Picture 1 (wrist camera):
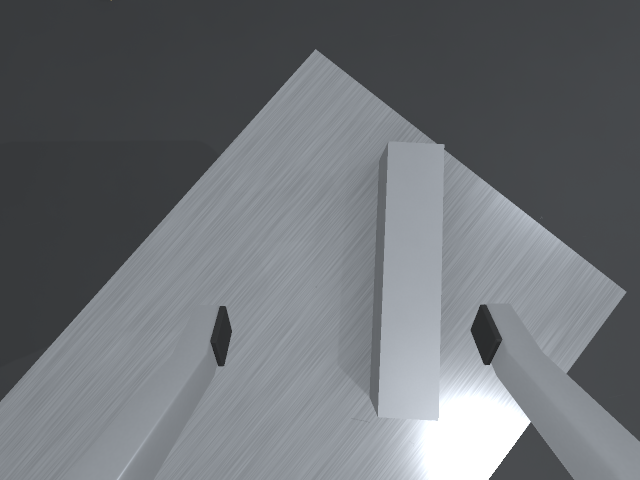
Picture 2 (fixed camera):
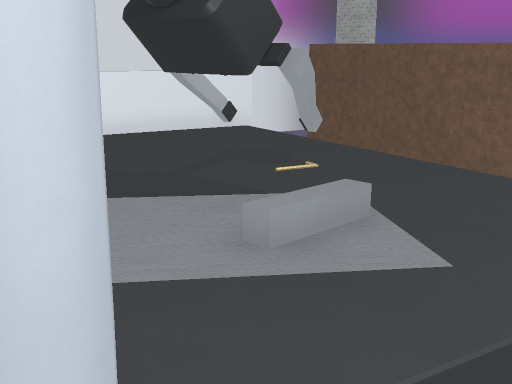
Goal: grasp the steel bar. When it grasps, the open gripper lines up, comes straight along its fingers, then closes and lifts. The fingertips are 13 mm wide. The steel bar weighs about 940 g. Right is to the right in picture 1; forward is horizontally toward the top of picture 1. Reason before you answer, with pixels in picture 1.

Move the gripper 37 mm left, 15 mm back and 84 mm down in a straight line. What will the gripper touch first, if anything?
Path of the gripper's tip: (351, 317) to (272, 330)
Height above the table: 90 mm to 6 mm
After 61 mm, a finger hits the steel bar at (381, 335).
Answer: The steel bar
